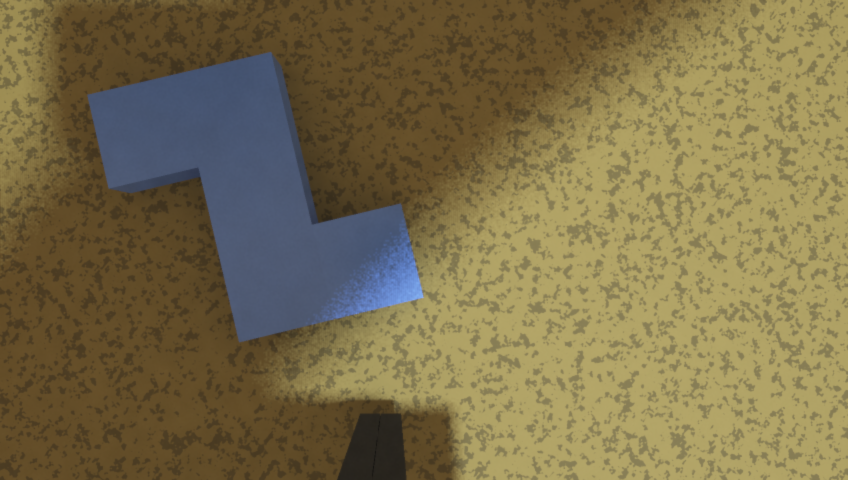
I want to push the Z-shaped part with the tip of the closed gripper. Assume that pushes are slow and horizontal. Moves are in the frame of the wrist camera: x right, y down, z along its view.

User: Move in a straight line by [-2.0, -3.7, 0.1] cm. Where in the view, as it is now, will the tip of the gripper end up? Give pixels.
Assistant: [309, 293]

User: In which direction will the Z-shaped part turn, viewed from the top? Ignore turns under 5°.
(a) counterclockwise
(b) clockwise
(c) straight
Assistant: c
